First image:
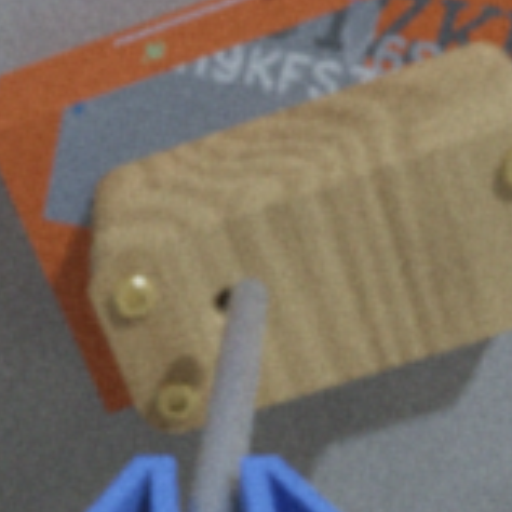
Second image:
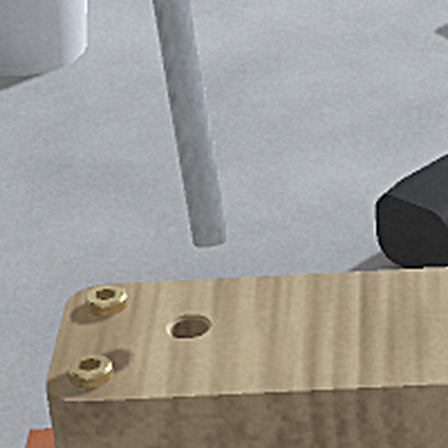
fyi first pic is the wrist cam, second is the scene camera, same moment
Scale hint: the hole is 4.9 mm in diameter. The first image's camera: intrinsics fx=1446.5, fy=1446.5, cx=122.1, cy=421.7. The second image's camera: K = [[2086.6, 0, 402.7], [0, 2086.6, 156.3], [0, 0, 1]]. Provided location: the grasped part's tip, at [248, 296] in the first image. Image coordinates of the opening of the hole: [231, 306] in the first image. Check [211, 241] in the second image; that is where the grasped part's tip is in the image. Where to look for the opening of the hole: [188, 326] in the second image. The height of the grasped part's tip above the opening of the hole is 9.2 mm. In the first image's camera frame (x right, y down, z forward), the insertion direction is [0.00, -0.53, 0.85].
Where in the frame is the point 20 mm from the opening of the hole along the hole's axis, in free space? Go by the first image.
[242, 385]
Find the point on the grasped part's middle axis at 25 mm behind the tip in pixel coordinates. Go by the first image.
[236, 373]
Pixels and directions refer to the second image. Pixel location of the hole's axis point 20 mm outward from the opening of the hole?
[172, 187]
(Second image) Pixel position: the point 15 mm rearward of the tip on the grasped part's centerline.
[192, 128]
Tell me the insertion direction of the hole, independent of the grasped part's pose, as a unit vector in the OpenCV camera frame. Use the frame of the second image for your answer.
[0.05, 0.89, 0.46]
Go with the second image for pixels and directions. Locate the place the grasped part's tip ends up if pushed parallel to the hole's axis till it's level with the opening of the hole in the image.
[217, 303]
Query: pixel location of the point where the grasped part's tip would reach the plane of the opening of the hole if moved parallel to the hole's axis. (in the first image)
[243, 263]
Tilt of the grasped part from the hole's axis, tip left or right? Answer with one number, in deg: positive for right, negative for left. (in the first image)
6
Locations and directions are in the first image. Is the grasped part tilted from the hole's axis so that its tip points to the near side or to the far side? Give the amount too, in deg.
9 degrees to the far side
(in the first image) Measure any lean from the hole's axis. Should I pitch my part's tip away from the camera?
No.
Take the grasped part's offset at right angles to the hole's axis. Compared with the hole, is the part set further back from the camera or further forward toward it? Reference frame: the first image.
Further forward
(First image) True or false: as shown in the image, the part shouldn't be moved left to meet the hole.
False
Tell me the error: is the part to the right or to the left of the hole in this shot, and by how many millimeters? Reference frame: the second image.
To the right, 4.0 millimeters
